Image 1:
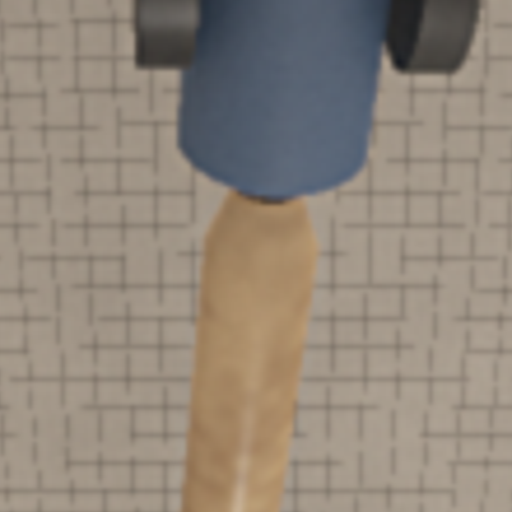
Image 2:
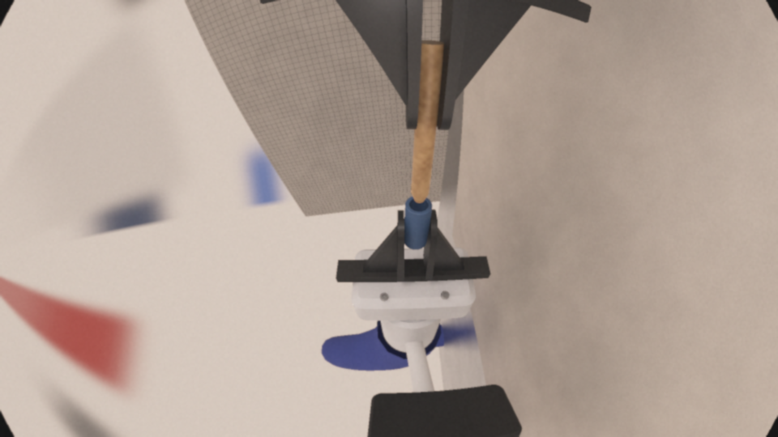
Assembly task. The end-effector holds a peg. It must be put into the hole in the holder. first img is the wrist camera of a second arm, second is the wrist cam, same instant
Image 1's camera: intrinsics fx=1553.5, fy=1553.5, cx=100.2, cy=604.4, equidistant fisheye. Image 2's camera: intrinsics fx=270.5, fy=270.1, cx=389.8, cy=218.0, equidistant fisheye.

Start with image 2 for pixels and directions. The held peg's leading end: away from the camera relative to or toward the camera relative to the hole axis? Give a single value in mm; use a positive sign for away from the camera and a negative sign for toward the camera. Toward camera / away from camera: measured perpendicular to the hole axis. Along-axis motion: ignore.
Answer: 0.0
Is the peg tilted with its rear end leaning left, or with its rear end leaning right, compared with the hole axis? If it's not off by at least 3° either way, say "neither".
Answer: neither
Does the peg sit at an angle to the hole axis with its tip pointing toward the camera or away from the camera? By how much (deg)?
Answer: 0°
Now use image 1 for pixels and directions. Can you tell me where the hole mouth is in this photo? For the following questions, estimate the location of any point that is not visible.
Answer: [271, 147]
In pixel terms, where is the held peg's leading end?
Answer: [267, 185]
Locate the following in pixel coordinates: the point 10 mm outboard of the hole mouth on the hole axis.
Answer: [257, 278]
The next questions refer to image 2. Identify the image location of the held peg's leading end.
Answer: [419, 199]
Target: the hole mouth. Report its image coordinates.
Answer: [418, 204]
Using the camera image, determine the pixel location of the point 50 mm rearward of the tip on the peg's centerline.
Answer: [428, 82]
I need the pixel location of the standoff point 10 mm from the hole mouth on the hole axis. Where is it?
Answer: [420, 186]
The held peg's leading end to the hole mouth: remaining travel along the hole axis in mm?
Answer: 2.8 mm
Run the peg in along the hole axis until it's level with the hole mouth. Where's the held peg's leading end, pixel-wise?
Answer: [418, 204]
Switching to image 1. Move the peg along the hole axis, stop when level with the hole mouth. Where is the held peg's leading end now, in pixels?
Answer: [271, 147]
